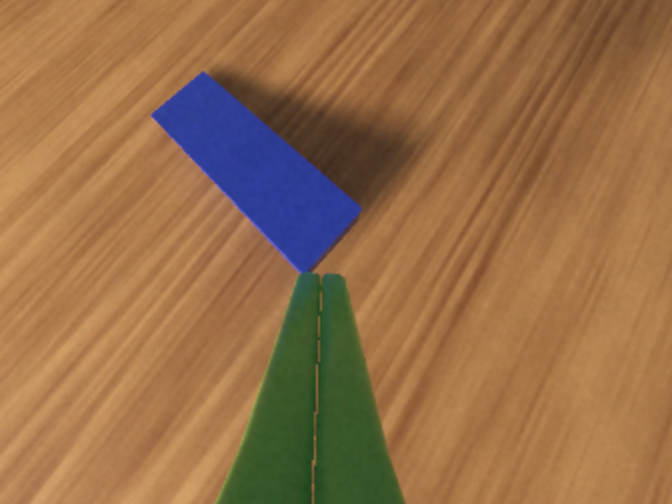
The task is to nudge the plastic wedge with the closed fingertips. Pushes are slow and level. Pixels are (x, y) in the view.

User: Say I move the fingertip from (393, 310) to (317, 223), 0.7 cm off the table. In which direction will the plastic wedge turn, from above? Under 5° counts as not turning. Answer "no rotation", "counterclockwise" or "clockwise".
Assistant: no rotation
